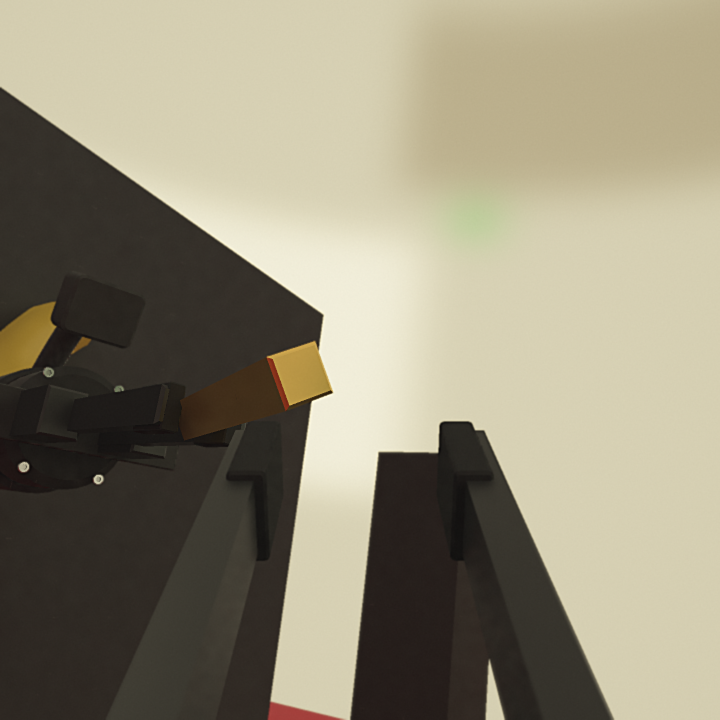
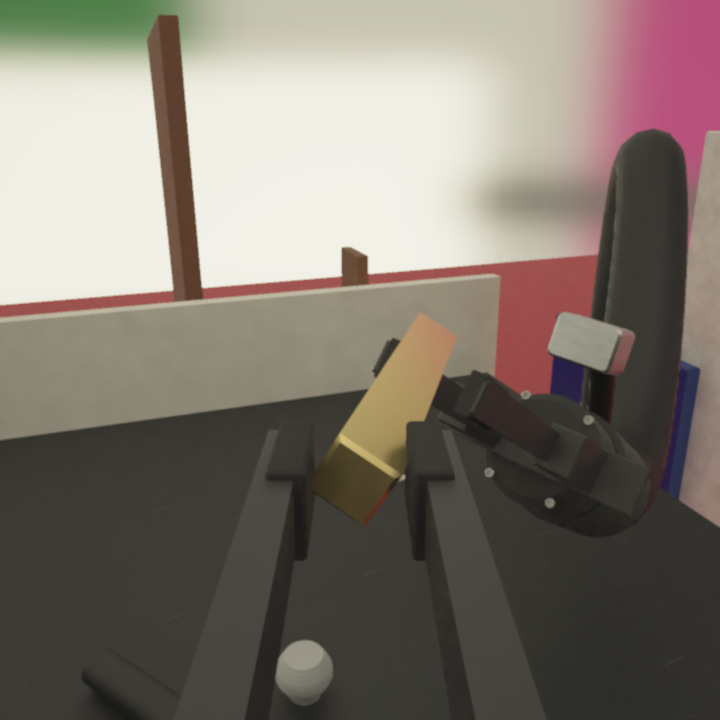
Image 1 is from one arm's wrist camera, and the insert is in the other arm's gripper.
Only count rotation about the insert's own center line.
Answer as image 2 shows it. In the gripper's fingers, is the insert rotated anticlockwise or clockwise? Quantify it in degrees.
clockwise, 31 deg
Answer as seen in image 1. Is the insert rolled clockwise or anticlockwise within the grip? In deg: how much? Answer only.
anticlockwise, 31 deg
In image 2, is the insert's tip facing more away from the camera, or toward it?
away
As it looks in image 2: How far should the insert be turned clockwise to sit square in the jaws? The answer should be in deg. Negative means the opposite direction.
-31
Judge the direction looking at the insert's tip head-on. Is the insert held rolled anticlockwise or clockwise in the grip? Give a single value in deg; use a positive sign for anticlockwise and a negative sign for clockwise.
31
